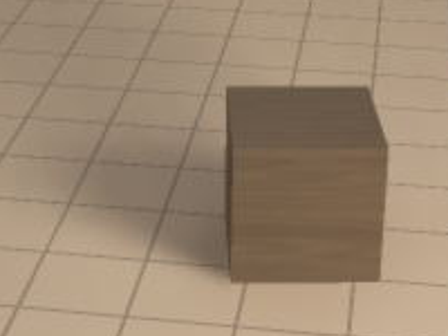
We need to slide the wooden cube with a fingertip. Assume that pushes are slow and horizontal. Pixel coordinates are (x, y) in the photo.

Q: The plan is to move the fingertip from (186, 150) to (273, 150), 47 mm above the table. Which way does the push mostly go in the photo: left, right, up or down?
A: right

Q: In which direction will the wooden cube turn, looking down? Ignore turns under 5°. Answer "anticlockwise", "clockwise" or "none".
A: none
